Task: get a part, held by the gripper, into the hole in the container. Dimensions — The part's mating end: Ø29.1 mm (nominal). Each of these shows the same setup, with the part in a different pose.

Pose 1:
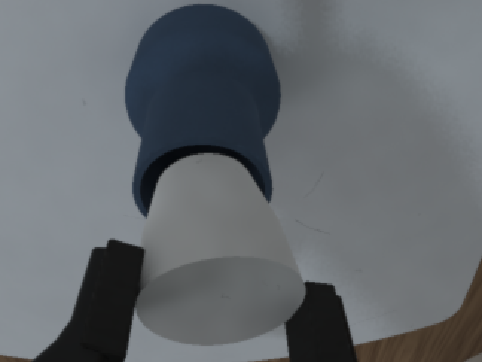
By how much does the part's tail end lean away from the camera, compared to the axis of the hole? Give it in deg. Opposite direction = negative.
1
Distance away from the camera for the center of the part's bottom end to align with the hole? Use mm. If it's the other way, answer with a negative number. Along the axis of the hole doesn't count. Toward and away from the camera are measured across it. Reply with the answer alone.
2.4
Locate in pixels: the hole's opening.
(202, 194)
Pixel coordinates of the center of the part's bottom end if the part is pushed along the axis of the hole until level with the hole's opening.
(204, 187)
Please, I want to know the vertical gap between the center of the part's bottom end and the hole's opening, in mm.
1.5 mm

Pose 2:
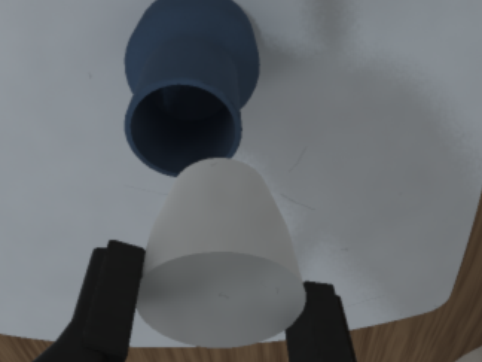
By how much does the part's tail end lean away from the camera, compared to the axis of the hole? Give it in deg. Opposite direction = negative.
0
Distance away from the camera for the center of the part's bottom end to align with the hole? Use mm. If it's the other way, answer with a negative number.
-1.7
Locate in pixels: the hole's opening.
(182, 131)
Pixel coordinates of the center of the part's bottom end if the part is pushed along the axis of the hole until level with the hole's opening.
(219, 139)
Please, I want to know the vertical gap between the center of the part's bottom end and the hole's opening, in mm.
25.7 mm

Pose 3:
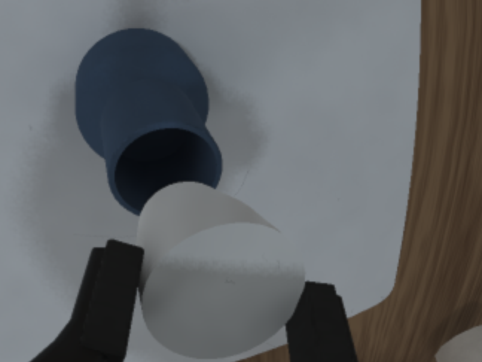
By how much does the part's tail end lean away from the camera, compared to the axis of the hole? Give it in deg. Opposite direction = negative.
-13
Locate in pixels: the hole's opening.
(166, 174)
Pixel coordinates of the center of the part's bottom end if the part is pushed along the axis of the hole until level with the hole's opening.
(165, 174)
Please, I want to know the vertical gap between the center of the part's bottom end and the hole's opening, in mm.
23.6 mm

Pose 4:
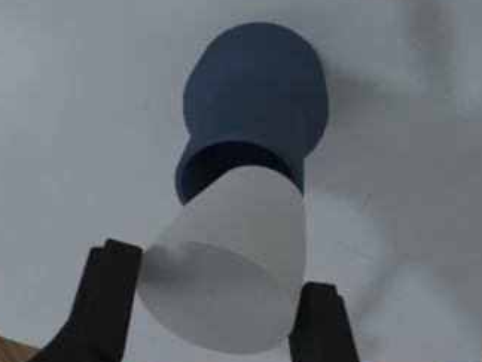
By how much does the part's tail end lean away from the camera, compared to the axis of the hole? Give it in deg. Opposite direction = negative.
-1
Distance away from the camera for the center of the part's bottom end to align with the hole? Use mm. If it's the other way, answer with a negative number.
2.9
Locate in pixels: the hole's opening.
(238, 190)
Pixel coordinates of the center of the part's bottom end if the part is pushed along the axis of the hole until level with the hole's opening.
(261, 184)
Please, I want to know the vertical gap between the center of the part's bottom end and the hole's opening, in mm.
8.9 mm

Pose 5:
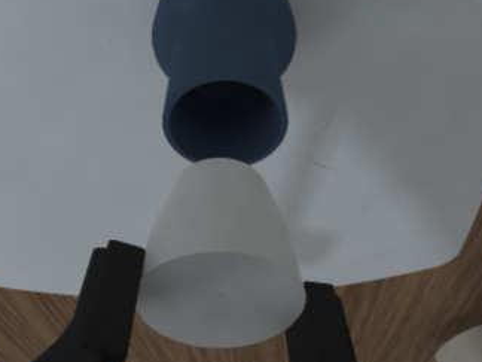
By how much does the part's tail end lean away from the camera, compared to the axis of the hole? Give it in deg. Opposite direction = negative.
-10
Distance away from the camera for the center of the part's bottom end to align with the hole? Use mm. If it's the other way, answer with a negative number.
-4.4
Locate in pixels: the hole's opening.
(225, 126)
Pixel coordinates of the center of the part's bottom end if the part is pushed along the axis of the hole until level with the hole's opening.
(219, 138)
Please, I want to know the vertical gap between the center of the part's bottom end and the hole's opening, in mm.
20.8 mm

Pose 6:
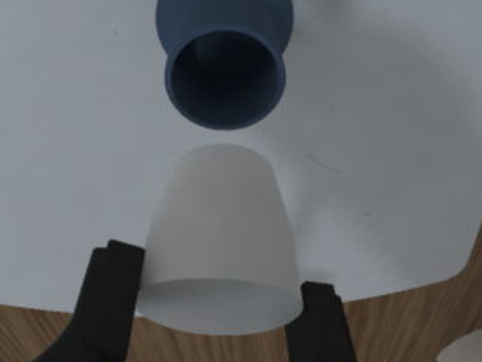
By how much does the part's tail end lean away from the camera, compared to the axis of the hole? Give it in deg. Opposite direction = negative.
12
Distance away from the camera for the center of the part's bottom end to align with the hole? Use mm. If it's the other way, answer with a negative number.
-8.7
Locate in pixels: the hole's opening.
(225, 80)
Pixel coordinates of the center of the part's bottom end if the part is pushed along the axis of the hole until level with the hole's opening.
(223, 107)
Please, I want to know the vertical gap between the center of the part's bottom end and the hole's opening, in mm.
30.2 mm

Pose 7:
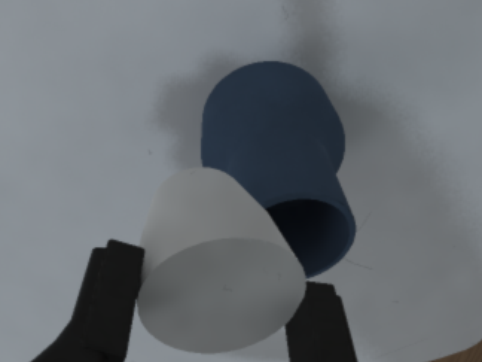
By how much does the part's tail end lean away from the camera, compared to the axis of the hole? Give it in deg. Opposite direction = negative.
-4
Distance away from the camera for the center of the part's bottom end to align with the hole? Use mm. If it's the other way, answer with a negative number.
17.5
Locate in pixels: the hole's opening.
(294, 242)
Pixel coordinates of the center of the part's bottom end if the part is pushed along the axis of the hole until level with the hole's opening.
(198, 202)
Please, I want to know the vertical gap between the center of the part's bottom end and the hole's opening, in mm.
2.3 mm

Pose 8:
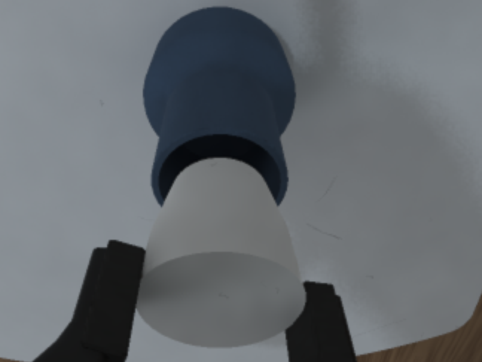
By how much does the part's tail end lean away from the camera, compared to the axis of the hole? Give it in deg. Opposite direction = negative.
0
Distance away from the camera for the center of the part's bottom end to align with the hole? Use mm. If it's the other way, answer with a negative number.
0.0
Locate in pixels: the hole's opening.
(219, 185)
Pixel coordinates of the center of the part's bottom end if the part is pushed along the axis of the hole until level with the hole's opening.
(219, 185)
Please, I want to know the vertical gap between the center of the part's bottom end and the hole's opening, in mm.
4.3 mm
